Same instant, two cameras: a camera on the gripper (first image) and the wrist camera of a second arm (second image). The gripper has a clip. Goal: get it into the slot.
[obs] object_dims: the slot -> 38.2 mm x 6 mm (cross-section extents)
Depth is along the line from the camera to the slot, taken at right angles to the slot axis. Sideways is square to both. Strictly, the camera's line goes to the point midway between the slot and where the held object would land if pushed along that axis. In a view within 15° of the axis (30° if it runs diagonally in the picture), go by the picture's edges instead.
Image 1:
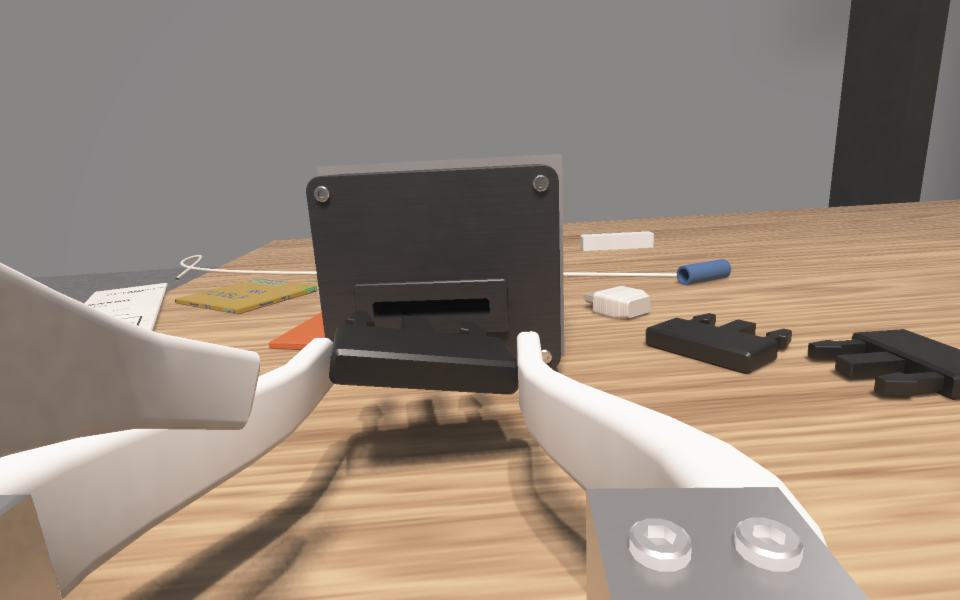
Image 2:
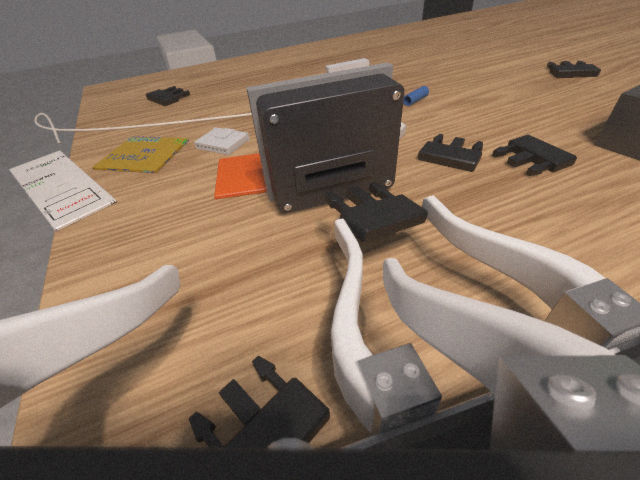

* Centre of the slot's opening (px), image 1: (430, 308)
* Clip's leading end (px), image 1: (414, 324)
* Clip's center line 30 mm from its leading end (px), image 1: (426, 363)
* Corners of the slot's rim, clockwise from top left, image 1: (372, 302), (489, 298), (490, 315), (373, 319)
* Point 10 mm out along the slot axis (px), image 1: (426, 317)
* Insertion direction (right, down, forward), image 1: [0.06, -0.25, 0.97]
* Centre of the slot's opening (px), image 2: (335, 171)
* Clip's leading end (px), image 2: (350, 190)
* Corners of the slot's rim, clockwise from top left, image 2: (304, 174), (365, 160), (365, 169), (305, 183)
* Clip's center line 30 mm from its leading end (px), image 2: (388, 219)
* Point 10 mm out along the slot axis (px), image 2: (341, 180)
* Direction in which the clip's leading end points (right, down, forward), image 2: [-0.52, -0.55, 0.65]
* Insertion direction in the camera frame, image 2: [-0.29, -0.63, 0.72]
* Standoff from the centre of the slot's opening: 25.7 mm
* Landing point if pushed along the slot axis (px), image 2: (334, 168)
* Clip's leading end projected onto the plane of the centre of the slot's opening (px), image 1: (428, 300)

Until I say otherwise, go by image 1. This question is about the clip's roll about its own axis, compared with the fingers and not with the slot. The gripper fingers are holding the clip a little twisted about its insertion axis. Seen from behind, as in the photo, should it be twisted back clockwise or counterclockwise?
Counterclockwise

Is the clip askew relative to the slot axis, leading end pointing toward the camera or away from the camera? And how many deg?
Away, 8 degrees

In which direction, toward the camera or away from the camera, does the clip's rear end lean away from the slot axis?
Toward

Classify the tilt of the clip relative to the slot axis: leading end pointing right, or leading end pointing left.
Left

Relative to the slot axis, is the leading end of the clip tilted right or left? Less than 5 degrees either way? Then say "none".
Left

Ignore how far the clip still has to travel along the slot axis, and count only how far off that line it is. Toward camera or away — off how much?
2.1 mm toward the camera.

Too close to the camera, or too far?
Too close.

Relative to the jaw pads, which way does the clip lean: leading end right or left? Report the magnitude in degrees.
Left, 15 degrees

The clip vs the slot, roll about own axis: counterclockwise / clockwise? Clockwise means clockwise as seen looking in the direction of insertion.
Clockwise

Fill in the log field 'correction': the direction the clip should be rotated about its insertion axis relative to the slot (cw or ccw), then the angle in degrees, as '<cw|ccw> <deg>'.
ccw 12

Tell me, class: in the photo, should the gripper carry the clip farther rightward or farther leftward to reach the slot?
It should carry it farther rightward.

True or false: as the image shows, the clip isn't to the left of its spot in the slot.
False
